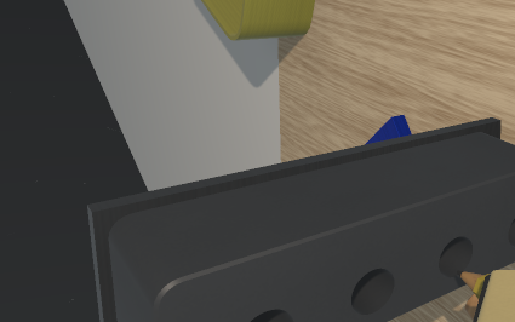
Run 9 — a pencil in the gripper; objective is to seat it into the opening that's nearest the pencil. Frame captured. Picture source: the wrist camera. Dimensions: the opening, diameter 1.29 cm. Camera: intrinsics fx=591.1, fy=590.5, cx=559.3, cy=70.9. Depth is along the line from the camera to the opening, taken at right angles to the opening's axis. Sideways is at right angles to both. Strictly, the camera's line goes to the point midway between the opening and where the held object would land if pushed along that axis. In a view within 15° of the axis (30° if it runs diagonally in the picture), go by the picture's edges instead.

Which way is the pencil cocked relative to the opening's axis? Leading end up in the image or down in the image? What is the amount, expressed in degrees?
Down, 2°
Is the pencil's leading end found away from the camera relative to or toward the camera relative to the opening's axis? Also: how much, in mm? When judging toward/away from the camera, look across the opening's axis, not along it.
Toward, 4 mm
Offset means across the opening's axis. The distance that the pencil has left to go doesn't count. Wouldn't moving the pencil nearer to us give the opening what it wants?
No
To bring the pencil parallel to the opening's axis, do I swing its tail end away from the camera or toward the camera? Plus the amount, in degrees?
Away, 5°
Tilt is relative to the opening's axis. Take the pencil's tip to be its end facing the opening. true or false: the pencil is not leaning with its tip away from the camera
false
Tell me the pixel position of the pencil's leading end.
(457, 271)
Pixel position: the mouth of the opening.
(456, 256)
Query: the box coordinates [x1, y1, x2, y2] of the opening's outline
[438, 236, 472, 277]
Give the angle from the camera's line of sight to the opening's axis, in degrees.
47°
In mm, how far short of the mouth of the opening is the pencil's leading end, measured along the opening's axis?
7 mm
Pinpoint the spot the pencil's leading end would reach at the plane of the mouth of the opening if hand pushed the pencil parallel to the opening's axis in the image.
(442, 261)
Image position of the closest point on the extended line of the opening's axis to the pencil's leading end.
(471, 266)
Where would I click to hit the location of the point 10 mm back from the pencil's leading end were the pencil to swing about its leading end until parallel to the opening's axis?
(479, 286)
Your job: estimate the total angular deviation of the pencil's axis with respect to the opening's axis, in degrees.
6°
